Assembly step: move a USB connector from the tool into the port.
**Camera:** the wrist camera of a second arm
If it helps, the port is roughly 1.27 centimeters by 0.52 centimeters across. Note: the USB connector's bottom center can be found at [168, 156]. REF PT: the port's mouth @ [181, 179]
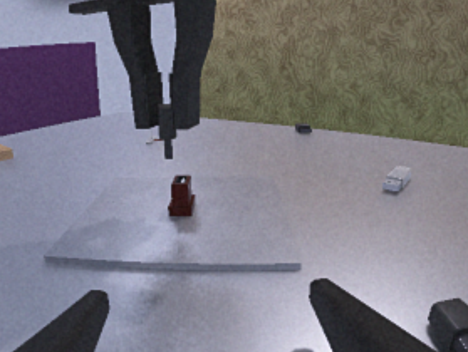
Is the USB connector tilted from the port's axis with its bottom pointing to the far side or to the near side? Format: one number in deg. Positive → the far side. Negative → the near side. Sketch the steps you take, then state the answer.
If it were straight, the USB connector would be seen about 76° from end-on
It's seen about 72° from end-on
Its top leans 76 - 72 = 4° to the near side, so its bottom points to the far side
=> 4

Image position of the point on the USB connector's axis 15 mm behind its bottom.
[167, 131]

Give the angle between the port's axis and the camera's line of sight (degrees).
72

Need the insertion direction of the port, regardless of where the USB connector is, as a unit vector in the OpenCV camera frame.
[0.05, 0.96, 0.26]

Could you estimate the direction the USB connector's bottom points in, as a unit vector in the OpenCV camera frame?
[0.05, 0.95, 0.32]

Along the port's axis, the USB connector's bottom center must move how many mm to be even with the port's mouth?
14.5 mm

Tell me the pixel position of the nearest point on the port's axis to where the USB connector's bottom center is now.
[180, 155]

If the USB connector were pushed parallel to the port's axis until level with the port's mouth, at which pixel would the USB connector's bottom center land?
[169, 180]

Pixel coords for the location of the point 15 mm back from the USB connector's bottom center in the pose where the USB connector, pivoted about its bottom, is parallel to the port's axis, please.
[167, 130]
